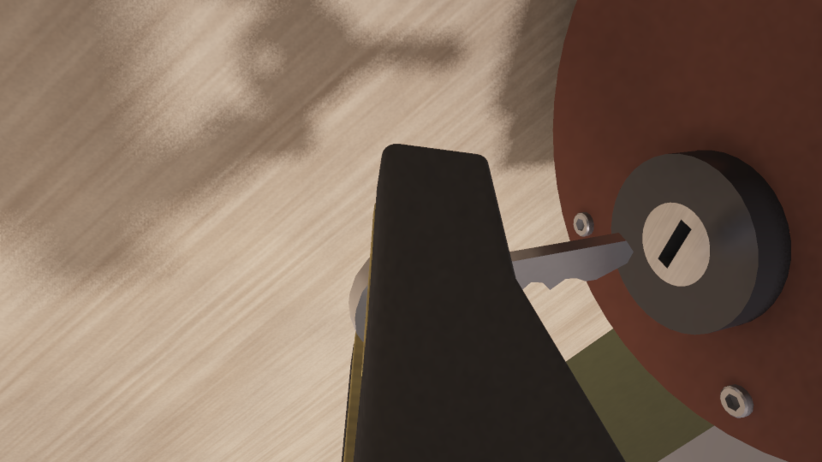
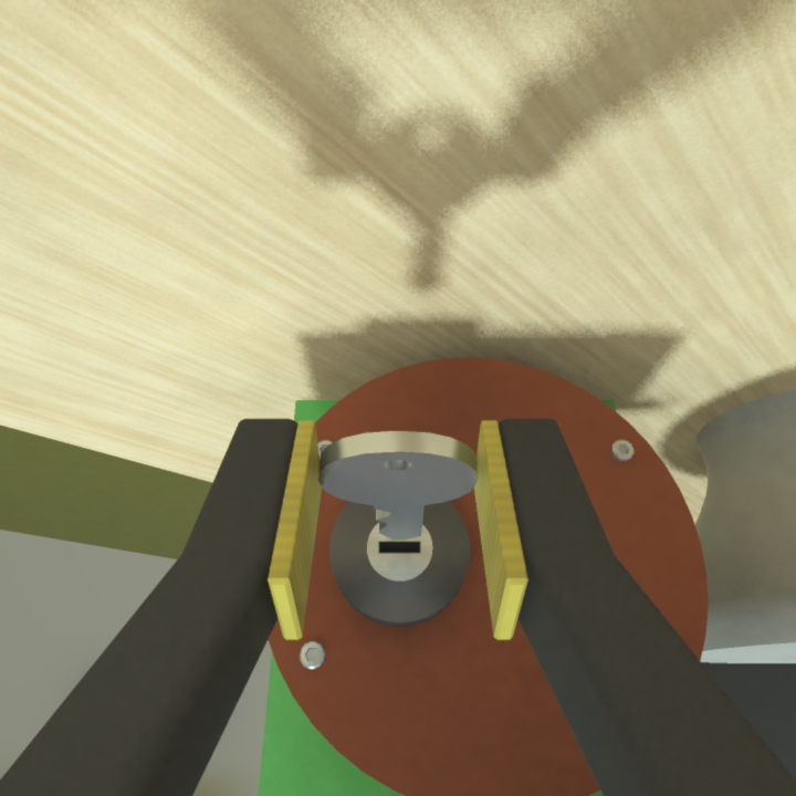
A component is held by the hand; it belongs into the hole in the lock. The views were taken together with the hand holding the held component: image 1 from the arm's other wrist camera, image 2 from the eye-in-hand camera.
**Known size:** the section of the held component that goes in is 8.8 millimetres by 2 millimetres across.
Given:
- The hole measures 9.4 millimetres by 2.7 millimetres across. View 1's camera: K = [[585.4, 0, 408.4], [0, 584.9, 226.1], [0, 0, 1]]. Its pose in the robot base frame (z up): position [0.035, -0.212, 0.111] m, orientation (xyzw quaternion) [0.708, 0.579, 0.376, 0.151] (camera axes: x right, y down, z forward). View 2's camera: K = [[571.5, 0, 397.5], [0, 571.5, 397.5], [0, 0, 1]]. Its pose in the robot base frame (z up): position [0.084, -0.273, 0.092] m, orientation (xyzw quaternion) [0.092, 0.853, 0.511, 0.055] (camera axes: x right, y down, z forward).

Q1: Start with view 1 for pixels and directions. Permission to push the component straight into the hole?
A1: Yes. It's lined up and straight, so push it straight in.
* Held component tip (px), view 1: [626, 253]
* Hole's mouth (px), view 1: [674, 244]
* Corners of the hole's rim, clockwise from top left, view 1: [681, 219], [691, 229], [667, 268], [657, 258]
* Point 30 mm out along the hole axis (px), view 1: [528, 271]
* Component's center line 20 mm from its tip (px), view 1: [525, 272]
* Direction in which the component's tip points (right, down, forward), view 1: [0.92, -0.13, 0.36]
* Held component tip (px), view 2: [399, 535]
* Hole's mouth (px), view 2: [399, 547]
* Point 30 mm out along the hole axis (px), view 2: [399, 506]
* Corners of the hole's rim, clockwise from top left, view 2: [378, 541], [420, 541], [420, 553], [378, 553]
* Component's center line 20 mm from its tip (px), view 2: [398, 505]
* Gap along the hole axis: 10.6 mm
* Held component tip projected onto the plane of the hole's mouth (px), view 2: [399, 547]
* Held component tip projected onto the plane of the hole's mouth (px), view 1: [674, 244]
